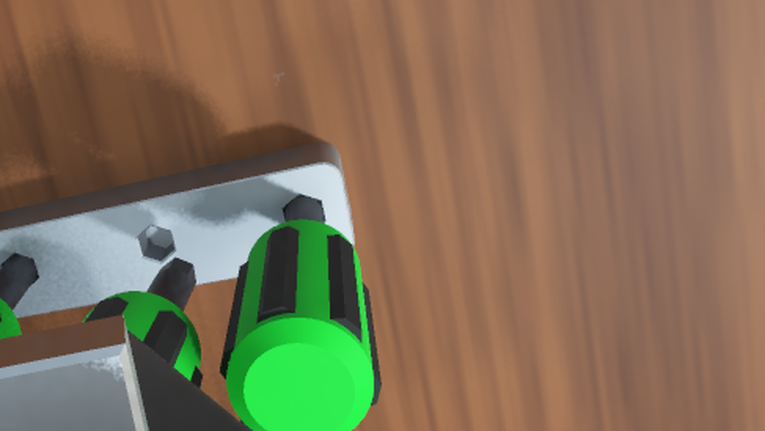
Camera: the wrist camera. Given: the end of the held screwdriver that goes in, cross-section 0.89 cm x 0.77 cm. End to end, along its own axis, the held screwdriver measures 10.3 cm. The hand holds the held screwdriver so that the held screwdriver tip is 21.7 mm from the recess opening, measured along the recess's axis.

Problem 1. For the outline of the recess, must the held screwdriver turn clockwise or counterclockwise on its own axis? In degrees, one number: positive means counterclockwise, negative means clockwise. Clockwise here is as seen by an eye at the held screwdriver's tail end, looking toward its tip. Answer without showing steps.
+3

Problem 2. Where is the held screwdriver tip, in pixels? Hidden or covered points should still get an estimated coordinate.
[178, 274]

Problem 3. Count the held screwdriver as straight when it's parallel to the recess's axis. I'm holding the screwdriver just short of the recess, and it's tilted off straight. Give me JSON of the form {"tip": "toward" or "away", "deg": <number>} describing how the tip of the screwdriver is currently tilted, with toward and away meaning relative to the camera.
{"tip": "away", "deg": 4}

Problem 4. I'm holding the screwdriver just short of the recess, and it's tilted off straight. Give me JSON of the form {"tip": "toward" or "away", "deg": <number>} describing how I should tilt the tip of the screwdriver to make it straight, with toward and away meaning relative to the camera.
{"tip": "toward", "deg": 4}

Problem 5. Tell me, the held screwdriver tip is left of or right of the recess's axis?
Right

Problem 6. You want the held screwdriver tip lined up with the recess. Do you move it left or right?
Left

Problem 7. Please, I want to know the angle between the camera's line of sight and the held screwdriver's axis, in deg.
18

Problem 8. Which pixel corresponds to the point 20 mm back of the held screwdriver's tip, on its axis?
[165, 300]

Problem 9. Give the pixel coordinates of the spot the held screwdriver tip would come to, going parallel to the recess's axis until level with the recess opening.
[189, 244]

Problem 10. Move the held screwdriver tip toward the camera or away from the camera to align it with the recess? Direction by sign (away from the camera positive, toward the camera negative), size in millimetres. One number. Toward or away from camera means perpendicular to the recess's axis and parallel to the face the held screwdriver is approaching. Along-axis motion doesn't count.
+3.4

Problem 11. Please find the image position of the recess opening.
[155, 244]

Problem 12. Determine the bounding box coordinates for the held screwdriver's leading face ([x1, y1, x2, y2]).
[164, 259, 194, 289]
